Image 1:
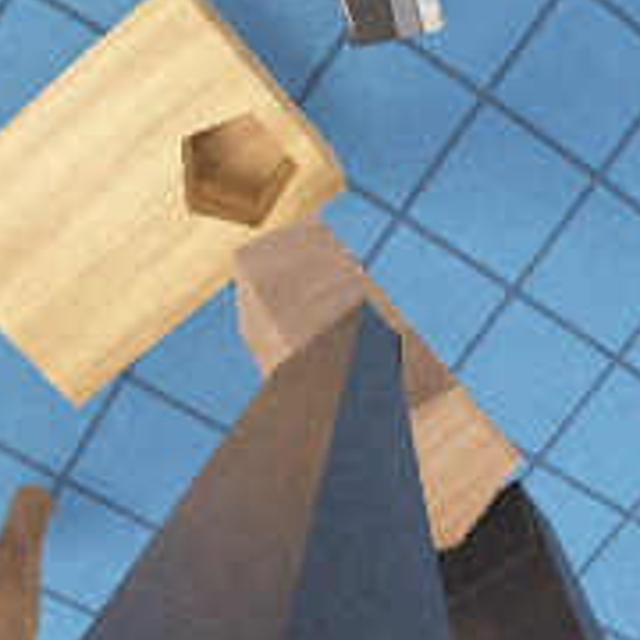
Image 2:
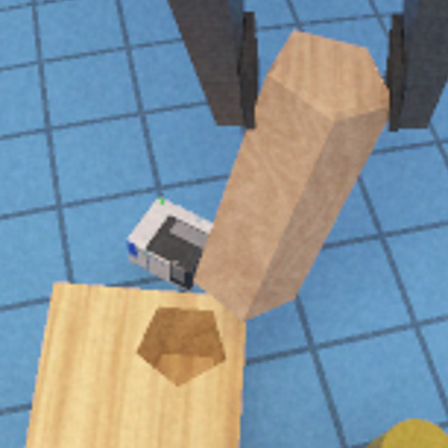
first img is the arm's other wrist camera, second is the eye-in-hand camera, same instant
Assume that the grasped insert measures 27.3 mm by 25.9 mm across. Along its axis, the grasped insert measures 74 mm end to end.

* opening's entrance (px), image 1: (235,171)
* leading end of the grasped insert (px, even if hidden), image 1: (292,278)
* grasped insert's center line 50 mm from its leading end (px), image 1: (374,400)
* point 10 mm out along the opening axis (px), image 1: (234,181)
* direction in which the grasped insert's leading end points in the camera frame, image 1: [-0.33, -0.47, 0.82]
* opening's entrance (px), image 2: (182,342)
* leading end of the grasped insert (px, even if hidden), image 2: (243,279)
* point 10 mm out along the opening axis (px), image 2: (181,328)
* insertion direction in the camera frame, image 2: [-0.13, 0.52, 0.84]
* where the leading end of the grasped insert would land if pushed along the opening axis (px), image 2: (238,343)
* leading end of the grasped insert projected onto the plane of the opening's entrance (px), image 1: (286,223)

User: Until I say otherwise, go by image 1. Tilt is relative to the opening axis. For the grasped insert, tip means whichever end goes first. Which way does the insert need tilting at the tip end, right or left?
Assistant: Right

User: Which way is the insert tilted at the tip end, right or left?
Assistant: Left

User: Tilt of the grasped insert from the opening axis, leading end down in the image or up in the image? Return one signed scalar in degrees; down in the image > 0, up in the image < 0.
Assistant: -5

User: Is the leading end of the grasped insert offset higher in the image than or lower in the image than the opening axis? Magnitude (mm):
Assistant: lower, 12.8 mm

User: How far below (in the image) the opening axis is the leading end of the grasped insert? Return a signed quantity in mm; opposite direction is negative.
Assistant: 12.8

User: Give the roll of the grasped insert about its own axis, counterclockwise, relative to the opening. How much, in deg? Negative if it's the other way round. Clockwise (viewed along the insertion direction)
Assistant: 1

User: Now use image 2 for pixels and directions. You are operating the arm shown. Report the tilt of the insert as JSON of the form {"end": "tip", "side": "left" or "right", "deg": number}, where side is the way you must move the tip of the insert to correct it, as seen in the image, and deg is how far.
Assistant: {"end": "tip", "side": "right", "deg": 12}

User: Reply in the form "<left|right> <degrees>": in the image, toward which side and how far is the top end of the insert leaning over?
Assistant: right 12

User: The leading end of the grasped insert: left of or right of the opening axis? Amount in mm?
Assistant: right, 17.1 mm

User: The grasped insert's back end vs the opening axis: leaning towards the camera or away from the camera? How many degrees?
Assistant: away, 6°
